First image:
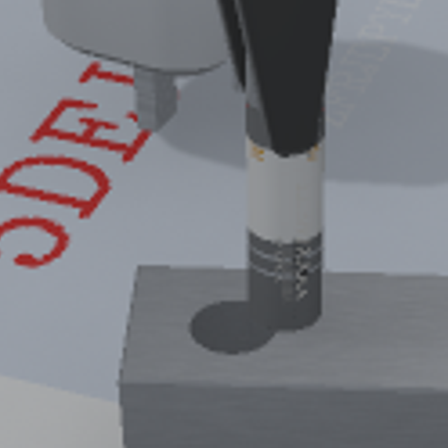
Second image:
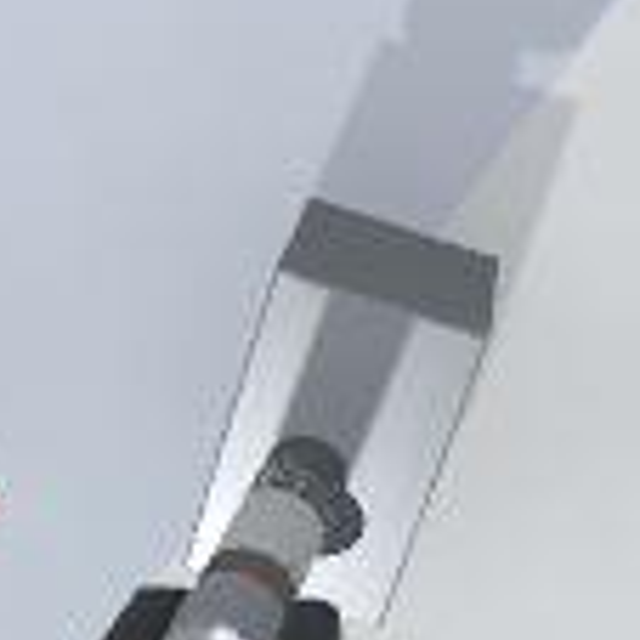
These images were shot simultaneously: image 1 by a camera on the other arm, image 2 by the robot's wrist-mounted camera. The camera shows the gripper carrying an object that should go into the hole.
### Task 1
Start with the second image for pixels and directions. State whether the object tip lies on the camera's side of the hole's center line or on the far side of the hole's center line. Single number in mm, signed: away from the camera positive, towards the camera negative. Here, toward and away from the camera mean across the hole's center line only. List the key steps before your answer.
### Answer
The second image: tip at (308, 470), hole at (316, 518)
The first image: tip at (284, 313), hole at (233, 327)
Let g be the gap along the axis, d the offset away from the second image's camera, and s the offset to the right in the second image
s ≈ -2.8 mm
In the second image it looks -5.8 mm out along the axis: 0.56 g + 0.83 d + 0.01 s = -5.8
In the first image it looks 1.8 mm out along the axis: 0.79 g + 0.04 d - 0.61 s = 1.8
Solving: g = 0.5 mm, d = -7.3 mm
=> -7.3

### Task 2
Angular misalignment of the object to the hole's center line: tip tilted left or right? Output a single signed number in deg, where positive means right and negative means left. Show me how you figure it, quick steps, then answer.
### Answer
Tip at (308, 470)
30 mm back along its center line: (246, 593)
If it were straight, that would be at (265, 602)
The difference has a component of 21.3 px left
At about 9.39 px/mm, that's 21.3 / 9.39 = 2.3 mm
Its tail end leans asin(2.3 / 30) = 4° that way, so its tip points right
=> +4

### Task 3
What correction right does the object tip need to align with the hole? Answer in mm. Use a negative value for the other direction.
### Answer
+2.8
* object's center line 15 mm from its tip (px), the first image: (285, 221)
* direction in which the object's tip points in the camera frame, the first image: [-0.04, 0.73, 0.69]
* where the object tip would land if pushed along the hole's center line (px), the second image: (308, 468)
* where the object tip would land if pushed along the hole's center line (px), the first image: (284, 315)
